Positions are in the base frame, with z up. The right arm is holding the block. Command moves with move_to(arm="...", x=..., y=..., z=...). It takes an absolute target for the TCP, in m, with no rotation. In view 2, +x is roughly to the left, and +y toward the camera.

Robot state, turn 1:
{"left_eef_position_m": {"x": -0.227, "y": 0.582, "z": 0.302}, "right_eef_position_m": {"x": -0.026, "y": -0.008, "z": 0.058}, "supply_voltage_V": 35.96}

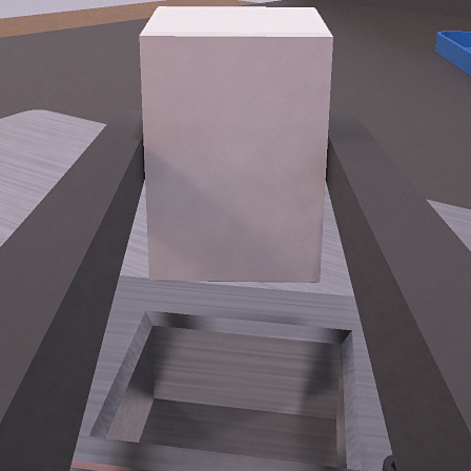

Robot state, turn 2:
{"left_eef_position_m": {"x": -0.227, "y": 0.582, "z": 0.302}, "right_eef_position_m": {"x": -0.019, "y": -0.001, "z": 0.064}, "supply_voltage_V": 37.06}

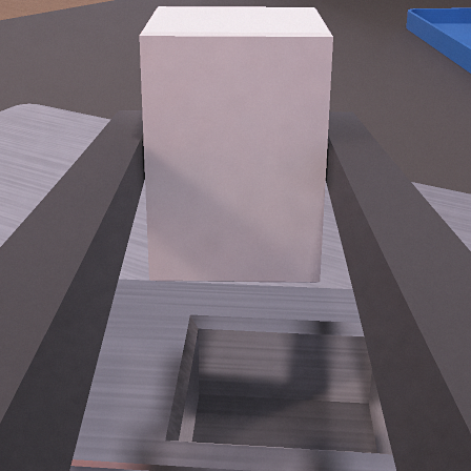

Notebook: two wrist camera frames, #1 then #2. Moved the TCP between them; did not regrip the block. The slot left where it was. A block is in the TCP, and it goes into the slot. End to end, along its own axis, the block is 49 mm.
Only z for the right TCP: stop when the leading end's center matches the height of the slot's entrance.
move_to(arm="right", x=-0.019, y=-0.001, z=0.046)
